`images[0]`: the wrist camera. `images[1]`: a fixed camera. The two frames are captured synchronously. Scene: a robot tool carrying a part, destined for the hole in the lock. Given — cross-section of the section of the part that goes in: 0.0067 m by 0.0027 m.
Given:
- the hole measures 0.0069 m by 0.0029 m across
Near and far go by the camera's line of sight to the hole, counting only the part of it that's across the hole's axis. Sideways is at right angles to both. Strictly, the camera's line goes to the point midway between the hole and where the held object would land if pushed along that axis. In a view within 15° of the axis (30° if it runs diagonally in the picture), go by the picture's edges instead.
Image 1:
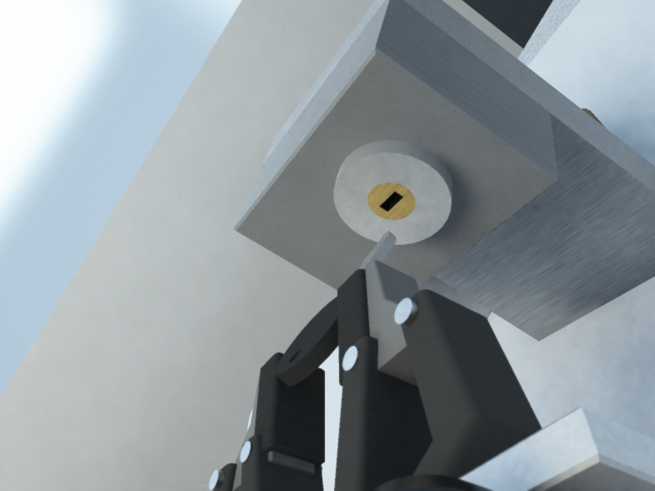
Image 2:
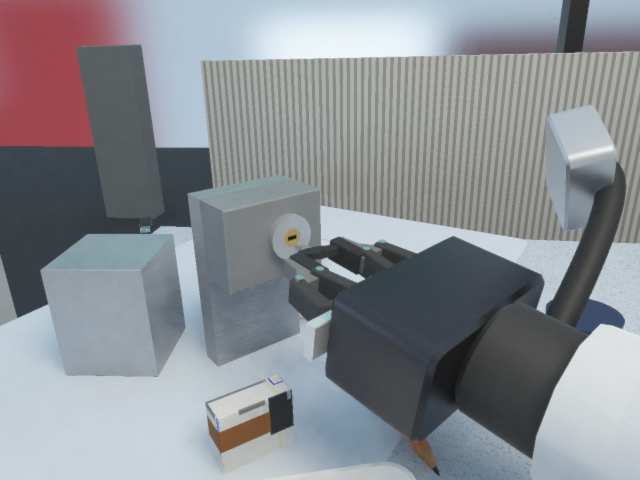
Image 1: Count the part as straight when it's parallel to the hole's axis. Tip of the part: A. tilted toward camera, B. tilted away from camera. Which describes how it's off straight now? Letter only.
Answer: A
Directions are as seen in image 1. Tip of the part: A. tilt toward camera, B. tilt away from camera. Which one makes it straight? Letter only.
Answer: B
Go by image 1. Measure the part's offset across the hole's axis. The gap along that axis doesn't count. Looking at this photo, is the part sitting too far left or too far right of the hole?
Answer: It's sitting too far right.
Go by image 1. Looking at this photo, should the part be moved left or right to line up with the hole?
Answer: It should be moved left.
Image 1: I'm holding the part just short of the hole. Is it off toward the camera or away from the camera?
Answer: It's off away from the camera.
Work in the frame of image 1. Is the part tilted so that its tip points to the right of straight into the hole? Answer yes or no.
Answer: yes
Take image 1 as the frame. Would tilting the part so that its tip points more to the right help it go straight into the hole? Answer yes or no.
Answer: no
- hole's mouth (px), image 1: (391, 201)
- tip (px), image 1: (390, 235)
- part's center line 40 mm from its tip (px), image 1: (309, 349)
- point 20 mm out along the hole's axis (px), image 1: (381, 254)
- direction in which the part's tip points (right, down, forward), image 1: [0.50, -0.63, 0.59]
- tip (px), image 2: (296, 246)
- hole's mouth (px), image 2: (292, 237)
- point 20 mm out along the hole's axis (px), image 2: (309, 246)
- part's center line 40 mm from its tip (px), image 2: (320, 253)
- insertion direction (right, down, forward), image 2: [-0.60, -0.28, 0.75]
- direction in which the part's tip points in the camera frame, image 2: [-0.39, -0.09, 0.92]
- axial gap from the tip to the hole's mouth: 8.7 mm
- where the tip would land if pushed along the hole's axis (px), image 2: (288, 243)
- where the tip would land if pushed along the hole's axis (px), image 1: (394, 213)
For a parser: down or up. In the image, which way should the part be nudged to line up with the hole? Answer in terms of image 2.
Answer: up
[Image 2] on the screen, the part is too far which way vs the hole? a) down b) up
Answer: a
